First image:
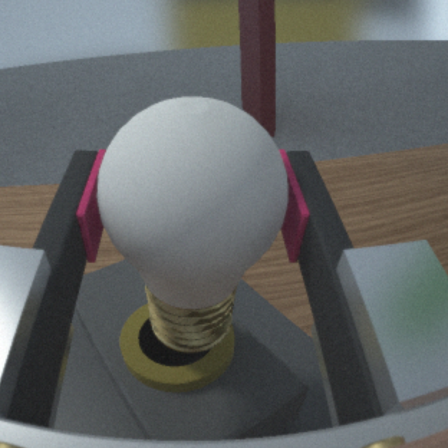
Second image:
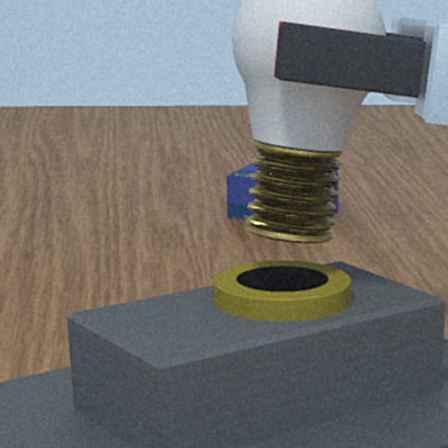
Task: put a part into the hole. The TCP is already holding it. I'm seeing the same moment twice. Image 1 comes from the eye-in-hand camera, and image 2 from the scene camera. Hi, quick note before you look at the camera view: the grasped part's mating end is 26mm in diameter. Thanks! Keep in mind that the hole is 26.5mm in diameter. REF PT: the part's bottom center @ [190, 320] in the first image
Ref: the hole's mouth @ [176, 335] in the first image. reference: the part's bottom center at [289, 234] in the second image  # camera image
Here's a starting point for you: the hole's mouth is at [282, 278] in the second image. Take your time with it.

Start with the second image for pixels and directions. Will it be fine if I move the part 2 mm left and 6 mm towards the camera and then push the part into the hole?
No. Swing the part's back end 7° left and 4° towards the camera, pivoting on its bottom. Then make that move, and push it straight in.
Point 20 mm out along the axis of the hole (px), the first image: [170, 298]
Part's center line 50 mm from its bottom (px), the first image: [192, 202]
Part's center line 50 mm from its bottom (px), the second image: [308, 54]
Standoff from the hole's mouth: 11 mm
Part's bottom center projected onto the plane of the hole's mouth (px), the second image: [289, 273]
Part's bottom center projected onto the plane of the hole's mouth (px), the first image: [192, 340]
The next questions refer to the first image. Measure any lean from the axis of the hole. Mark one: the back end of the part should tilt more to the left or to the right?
left
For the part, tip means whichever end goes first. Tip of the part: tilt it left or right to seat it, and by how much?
Right by 3°
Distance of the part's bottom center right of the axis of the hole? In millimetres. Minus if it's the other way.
5
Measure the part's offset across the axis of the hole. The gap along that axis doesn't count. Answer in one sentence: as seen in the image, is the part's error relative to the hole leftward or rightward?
Its error is rightward.
